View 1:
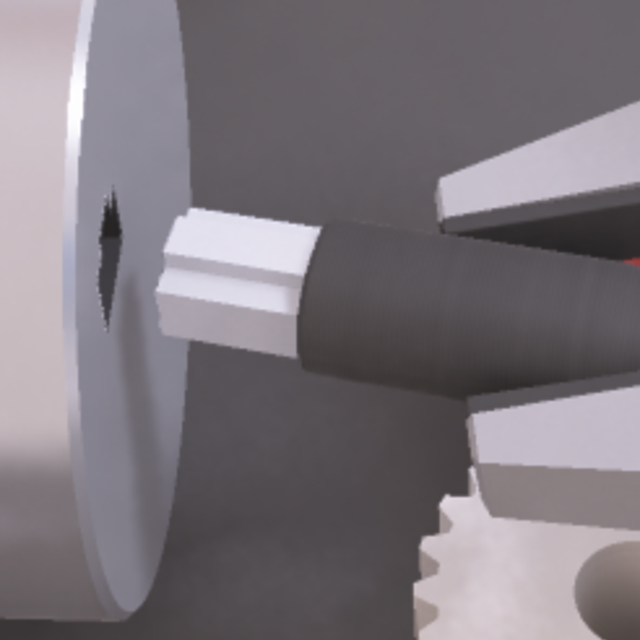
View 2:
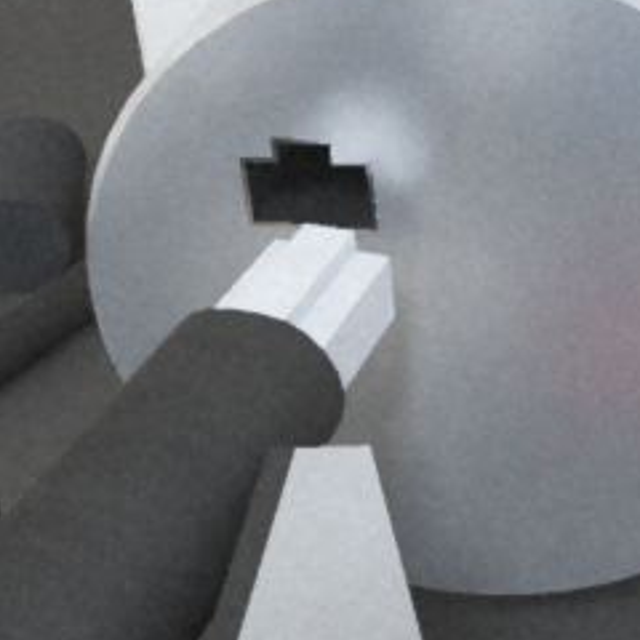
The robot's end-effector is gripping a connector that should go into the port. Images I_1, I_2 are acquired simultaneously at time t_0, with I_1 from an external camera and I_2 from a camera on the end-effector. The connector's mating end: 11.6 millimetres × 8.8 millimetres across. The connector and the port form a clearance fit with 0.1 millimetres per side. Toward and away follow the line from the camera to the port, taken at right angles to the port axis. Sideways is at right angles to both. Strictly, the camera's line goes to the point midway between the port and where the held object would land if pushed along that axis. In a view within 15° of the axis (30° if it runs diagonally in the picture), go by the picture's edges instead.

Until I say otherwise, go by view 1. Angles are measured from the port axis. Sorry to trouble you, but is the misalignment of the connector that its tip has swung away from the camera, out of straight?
Yes
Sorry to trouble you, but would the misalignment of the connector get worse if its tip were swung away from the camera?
Yes
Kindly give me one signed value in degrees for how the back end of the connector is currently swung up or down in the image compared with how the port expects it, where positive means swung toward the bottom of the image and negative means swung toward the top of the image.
+9°
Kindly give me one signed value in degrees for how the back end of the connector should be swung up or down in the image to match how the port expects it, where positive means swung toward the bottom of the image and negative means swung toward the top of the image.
-9°
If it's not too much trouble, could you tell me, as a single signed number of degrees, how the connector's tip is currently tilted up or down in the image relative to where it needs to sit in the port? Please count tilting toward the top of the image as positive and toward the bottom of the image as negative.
+9°
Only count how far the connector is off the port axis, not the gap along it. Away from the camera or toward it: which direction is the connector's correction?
Toward the camera.
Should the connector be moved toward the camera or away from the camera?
toward the camera
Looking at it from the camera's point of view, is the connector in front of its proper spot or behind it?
behind
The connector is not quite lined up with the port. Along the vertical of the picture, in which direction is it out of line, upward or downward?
Downward
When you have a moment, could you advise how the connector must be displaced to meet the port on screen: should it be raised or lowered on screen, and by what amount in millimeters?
Raised, 1.1 mm
